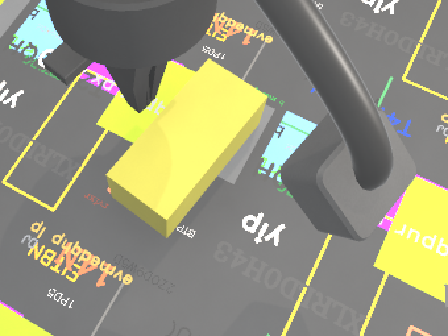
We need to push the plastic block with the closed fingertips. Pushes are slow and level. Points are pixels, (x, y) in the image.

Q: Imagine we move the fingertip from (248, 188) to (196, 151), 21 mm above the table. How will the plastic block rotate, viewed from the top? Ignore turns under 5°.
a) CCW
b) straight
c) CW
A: b
